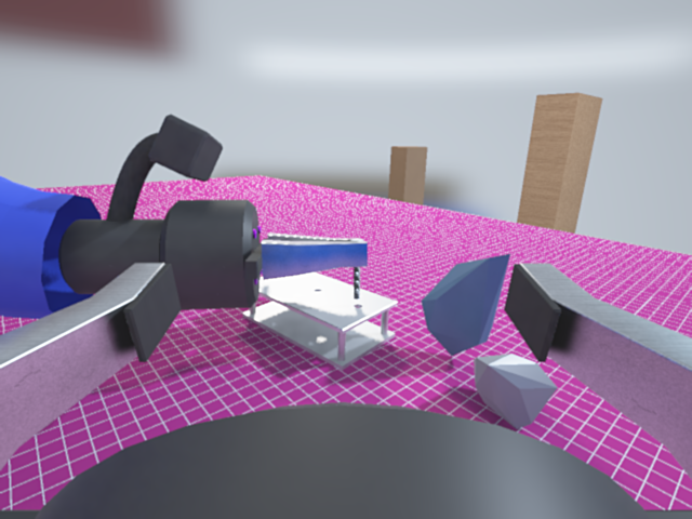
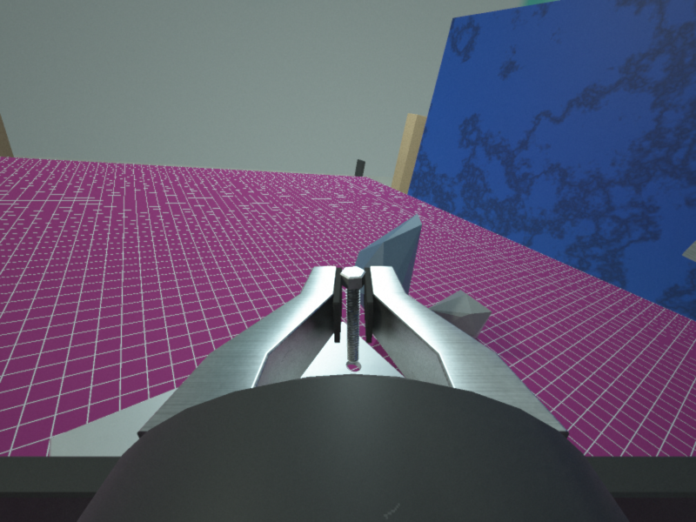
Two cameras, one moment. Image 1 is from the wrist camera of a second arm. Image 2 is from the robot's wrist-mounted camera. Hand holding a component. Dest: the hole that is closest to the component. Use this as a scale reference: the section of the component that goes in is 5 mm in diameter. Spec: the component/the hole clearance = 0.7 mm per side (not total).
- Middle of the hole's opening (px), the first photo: (358,306)
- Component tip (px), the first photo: (356,299)
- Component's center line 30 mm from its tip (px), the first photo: (356,253)
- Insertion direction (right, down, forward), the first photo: [-0.02, 0.96, 0.29]
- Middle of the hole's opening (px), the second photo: (353,365)
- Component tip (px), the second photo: (352,358)
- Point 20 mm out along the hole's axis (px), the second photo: (362,327)
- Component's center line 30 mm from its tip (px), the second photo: (352,294)
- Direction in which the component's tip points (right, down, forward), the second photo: [0.00, 0.90, 0.44]
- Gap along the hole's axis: 4.6 mm
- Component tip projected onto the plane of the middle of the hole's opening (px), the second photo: (351,366)
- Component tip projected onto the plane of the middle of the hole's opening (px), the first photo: (356,305)
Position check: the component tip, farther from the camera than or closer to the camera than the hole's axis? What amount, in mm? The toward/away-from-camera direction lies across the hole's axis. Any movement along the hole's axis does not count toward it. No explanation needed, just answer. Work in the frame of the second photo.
Closer, 1.1 mm
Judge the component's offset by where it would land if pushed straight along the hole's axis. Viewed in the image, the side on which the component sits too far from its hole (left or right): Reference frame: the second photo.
Left
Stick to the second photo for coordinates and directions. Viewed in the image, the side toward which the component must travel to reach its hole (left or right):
Right
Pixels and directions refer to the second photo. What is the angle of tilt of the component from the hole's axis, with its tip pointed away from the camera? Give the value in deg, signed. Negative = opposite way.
2
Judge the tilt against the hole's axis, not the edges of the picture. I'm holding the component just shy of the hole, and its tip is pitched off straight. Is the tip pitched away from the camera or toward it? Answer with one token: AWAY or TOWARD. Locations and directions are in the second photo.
AWAY
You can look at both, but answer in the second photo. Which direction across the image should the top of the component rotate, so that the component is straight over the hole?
Right
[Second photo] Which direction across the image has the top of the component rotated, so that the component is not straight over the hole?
Left
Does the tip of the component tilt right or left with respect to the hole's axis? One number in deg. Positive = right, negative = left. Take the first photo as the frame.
2
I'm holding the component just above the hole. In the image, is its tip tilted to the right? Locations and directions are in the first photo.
Yes
